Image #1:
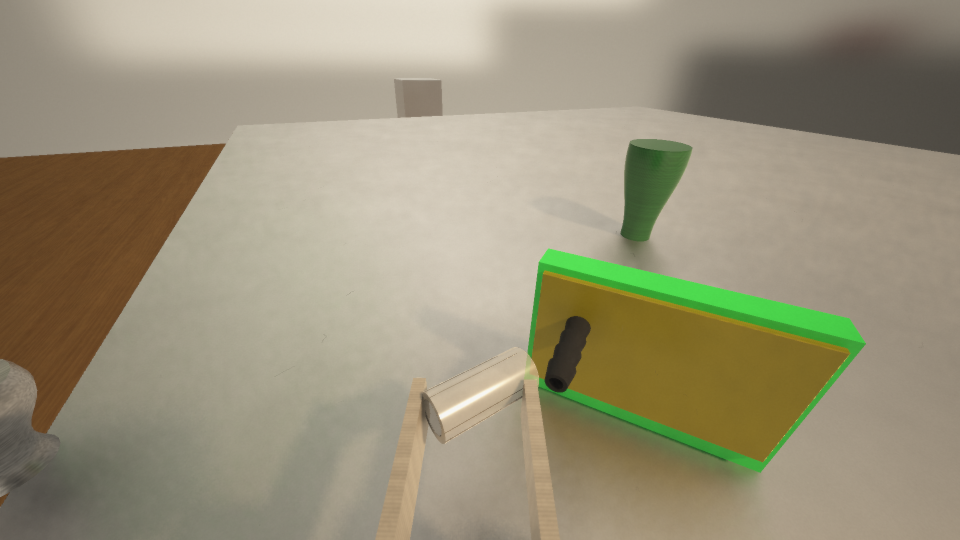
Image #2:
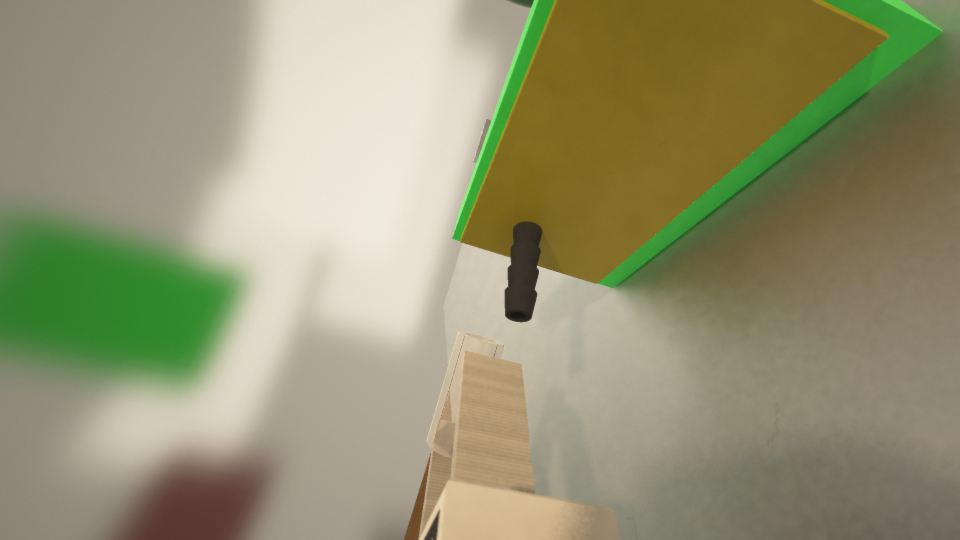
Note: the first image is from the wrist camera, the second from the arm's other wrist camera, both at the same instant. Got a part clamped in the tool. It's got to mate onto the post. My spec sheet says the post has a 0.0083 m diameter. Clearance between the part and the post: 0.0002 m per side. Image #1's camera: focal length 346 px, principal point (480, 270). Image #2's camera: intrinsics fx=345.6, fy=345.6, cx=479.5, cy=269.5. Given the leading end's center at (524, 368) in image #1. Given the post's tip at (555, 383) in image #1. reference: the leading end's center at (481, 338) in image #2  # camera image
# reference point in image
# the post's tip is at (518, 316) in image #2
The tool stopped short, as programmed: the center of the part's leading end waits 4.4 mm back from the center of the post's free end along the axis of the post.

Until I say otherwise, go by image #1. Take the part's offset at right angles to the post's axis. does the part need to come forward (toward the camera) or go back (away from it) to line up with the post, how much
back, 4.7 mm

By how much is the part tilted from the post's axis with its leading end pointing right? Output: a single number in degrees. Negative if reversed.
29
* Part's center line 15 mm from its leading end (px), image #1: (477, 393)
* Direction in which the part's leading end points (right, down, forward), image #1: [0.83, -0.27, 0.49]
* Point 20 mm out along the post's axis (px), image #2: (508, 400)
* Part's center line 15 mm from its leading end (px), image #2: (464, 396)
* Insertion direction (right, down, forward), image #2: [0.16, -0.82, 0.55]
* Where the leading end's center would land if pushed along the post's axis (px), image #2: (484, 322)
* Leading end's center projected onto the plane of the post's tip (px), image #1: (529, 357)
